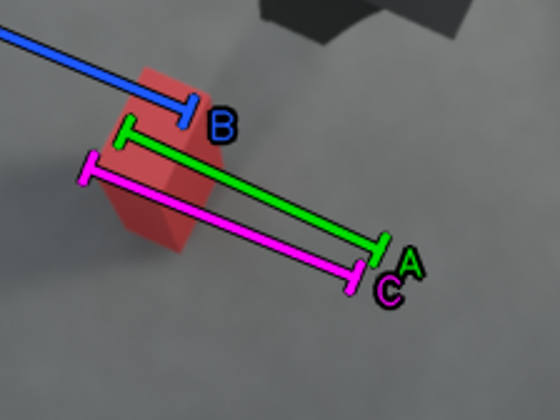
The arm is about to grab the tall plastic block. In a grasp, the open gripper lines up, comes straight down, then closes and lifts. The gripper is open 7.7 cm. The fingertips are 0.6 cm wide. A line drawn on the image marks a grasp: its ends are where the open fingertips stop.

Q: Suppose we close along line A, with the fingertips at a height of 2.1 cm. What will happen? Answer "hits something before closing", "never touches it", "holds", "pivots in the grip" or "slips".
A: holds
